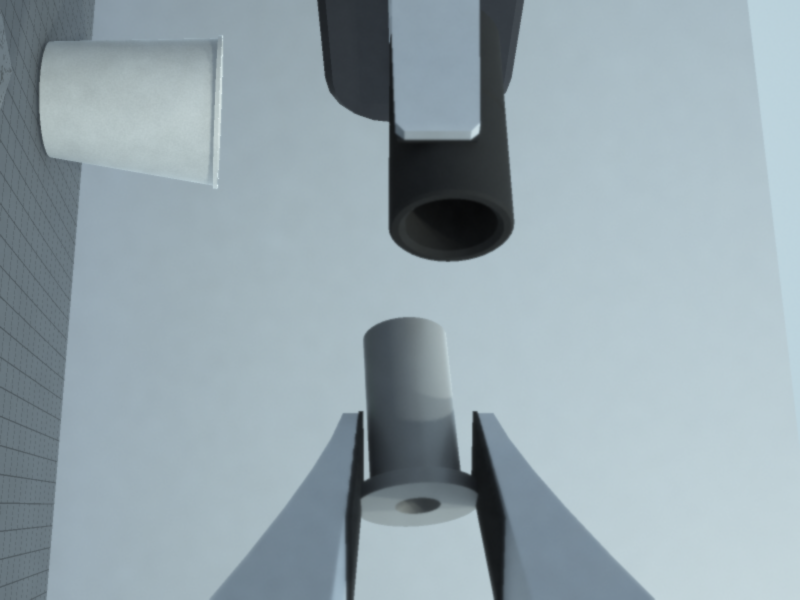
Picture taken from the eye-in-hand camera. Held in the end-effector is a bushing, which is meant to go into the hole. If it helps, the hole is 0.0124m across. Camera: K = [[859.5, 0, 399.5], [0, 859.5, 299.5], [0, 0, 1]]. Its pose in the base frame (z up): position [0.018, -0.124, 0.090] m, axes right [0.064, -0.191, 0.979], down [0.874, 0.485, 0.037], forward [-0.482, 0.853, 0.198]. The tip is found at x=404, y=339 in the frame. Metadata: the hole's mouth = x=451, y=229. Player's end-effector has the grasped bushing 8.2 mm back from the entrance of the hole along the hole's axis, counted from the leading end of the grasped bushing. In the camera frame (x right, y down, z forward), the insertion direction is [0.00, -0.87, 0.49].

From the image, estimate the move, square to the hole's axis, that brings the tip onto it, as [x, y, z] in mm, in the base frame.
[0.2, -16.6, 3.0]
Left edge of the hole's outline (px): x=404, y=230
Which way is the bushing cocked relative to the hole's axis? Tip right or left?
Left
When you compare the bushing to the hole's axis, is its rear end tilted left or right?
Right
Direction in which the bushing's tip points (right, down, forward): [-0.07, -0.84, 0.54]
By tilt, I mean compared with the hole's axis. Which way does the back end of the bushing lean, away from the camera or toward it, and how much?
Toward the camera, 3 degrees.
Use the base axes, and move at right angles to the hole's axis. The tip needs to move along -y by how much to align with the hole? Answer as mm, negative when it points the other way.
16.6
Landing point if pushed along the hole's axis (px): x=404, y=289
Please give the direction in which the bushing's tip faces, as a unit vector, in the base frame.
[-1.00, 0.07, 0.01]
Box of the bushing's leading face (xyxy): [363, 317, 445, 359]
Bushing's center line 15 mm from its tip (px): x=412, y=435
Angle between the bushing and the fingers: 45 degrees
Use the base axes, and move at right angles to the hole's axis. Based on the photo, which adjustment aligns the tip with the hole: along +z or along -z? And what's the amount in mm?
3.0 mm +z
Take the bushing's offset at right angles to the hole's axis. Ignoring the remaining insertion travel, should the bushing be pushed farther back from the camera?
No.
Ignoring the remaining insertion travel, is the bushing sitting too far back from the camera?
Yes.
